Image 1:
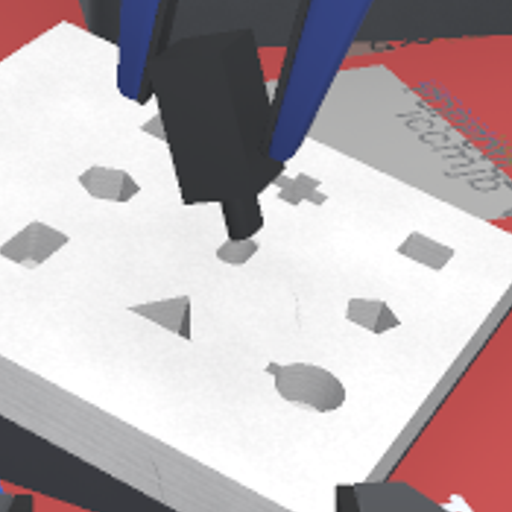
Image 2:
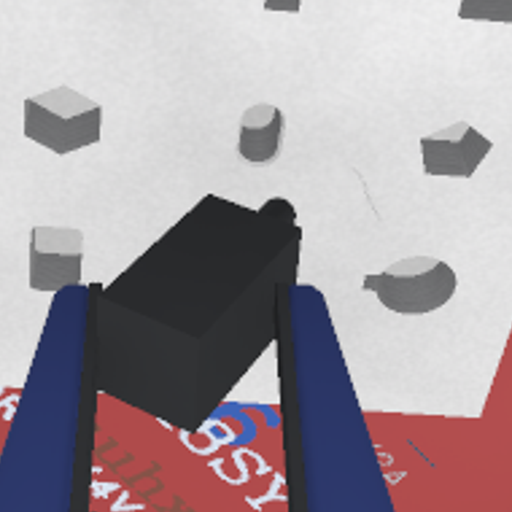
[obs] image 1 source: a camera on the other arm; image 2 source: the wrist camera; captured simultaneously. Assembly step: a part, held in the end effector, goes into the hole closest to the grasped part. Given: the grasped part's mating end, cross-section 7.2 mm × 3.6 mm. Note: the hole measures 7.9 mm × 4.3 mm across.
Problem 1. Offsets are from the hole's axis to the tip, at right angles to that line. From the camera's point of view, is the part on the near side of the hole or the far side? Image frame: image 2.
The far side.
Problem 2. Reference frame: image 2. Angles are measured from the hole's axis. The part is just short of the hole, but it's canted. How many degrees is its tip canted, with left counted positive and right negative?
-30°
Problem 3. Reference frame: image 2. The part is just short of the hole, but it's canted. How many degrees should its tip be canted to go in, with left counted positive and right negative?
+30°
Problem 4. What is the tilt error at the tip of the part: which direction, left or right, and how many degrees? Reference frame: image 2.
Right, 30°
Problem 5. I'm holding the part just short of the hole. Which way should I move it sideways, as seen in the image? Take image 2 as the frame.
Left.
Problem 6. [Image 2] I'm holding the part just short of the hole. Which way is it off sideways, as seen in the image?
Right.
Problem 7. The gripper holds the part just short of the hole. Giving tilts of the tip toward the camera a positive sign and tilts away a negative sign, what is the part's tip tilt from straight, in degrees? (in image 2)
-11°
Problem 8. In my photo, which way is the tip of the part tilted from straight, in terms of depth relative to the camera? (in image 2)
Away from the camera
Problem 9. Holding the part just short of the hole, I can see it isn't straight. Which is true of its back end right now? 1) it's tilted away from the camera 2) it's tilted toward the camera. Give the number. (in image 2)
2
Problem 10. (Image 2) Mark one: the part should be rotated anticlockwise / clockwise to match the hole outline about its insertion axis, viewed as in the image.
clockwise
